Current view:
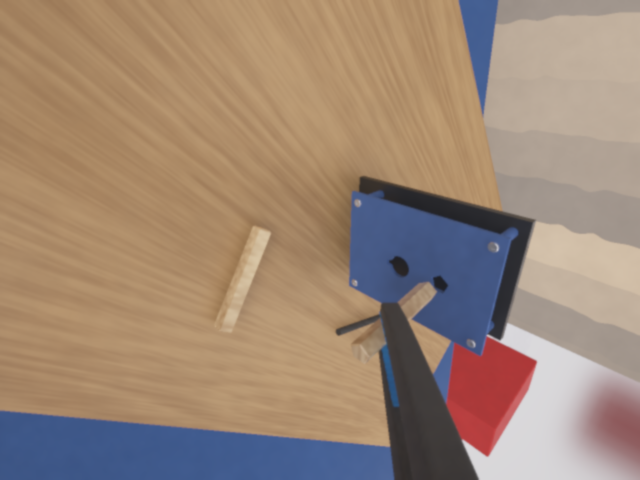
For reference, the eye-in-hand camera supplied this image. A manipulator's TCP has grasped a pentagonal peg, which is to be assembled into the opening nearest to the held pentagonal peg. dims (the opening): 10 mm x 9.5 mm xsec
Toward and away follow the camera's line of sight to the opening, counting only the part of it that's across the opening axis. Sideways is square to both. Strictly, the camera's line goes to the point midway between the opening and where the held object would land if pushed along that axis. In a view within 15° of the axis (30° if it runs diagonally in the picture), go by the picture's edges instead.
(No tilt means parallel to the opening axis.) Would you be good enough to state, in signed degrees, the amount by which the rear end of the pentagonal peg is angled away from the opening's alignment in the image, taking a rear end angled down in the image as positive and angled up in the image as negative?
+4°
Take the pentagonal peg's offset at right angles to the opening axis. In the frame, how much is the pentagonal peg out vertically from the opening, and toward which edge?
1.1 mm, toward the top edge
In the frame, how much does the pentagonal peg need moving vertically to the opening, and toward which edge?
1.1 mm, toward the bottom edge
